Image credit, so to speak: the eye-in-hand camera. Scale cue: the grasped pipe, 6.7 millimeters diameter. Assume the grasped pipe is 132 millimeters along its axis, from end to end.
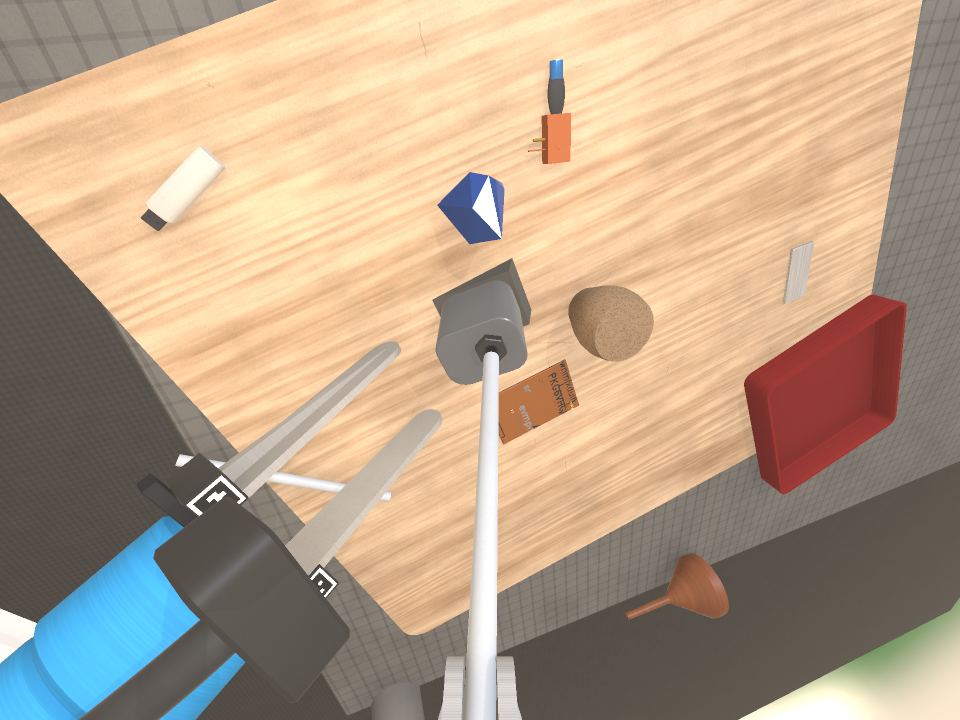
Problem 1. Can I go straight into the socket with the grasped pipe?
No. Swing the grasped pipe's tail end 2° right and 2° closer to the camera, pivoting on its tip. Shift the grasped pipe 11 mm farther from the camera. Then guide it straight in.

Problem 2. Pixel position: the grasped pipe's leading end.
[491, 357]

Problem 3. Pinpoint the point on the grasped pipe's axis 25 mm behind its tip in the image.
[490, 394]

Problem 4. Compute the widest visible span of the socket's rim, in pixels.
14

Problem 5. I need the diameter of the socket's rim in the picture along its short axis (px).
12

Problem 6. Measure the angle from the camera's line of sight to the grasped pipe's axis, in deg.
36

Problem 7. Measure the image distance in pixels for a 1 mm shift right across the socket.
2.0

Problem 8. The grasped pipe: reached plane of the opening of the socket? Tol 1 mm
no

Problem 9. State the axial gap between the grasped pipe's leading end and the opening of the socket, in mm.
23

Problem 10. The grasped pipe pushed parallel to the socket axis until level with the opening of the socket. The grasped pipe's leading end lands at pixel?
[490, 332]
